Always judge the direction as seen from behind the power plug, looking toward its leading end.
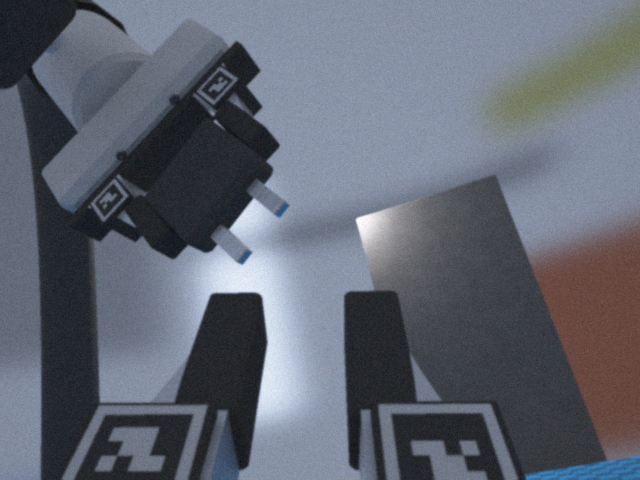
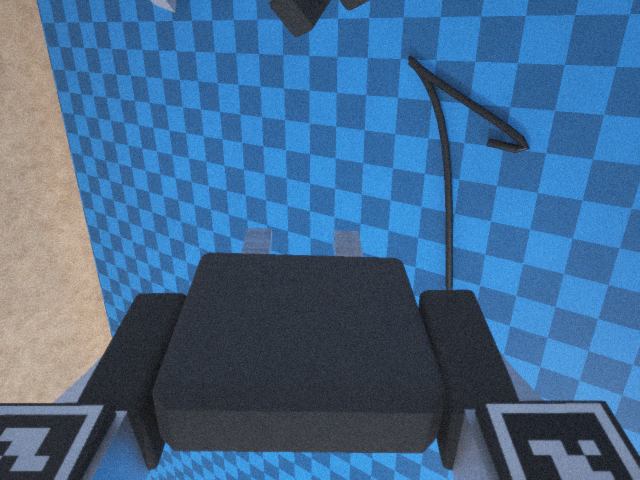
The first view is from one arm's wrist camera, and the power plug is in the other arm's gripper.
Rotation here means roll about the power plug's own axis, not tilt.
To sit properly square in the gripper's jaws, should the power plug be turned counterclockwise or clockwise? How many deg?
counterclockwise, 4°
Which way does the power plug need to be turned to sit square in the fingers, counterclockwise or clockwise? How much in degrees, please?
counterclockwise, 4°
